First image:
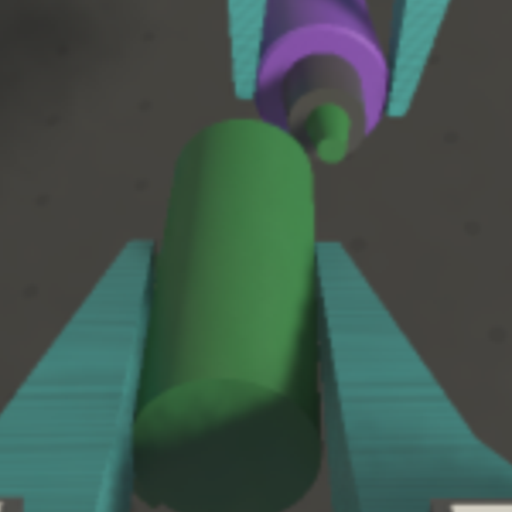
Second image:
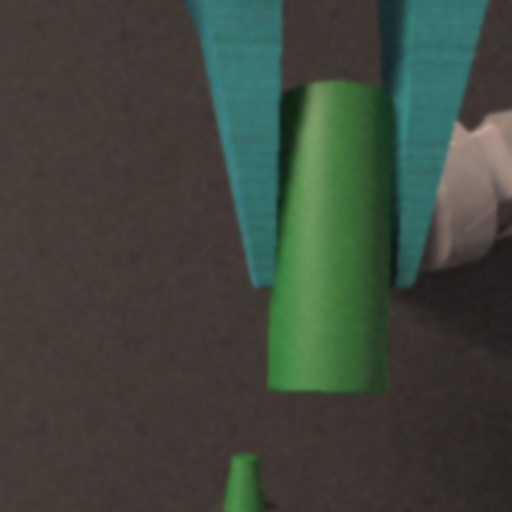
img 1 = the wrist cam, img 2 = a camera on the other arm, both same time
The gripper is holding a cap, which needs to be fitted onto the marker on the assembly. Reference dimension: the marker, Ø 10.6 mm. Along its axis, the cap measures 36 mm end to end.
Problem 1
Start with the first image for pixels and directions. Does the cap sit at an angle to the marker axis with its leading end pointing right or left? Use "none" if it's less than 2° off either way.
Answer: right
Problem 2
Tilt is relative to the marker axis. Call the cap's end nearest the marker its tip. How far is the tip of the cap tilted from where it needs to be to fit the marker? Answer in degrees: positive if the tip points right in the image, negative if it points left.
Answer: +2.7°
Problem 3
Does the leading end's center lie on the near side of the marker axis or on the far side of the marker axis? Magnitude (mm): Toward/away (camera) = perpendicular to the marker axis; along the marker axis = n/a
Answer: near side, 1.8 mm
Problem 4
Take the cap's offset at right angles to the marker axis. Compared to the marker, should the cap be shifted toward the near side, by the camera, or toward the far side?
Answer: Toward the far side, 1.8 mm.
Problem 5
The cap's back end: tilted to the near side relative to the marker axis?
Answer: no
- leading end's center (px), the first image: [243, 177]
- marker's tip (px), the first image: [331, 150]
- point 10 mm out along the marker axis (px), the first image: [339, 194]
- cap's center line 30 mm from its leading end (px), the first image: [228, 392]
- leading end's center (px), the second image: [326, 393]
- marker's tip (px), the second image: [245, 457]
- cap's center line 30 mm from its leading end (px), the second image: [332, 152]
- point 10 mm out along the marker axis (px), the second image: [244, 377]
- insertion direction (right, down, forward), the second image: [0.00, 0.99, 0.10]
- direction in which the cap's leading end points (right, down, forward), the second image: [-0.03, 1.00, -0.01]
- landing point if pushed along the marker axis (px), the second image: [326, 457]
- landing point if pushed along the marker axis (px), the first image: [243, 142]
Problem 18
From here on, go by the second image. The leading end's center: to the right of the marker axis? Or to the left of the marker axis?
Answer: right
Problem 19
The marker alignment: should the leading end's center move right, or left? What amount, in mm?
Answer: left, 10.2 mm
